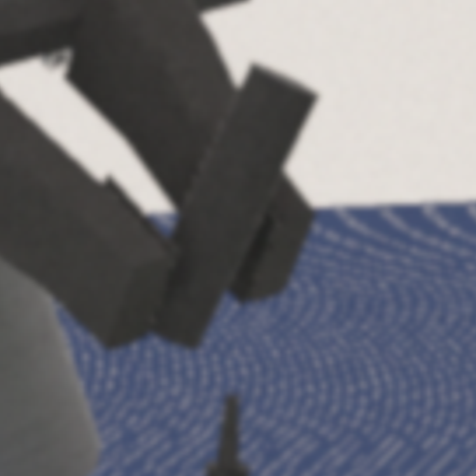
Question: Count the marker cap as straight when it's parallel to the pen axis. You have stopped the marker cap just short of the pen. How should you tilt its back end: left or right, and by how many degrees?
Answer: Left, 22°
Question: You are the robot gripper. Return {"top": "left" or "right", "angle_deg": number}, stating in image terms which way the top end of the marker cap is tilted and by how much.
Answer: {"top": "right", "angle_deg": 22}
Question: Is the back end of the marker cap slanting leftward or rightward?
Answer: It slants rightward.
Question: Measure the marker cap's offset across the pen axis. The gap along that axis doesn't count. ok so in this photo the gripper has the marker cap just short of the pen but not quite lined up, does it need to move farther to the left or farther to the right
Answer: farther to the right
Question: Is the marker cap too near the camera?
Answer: No
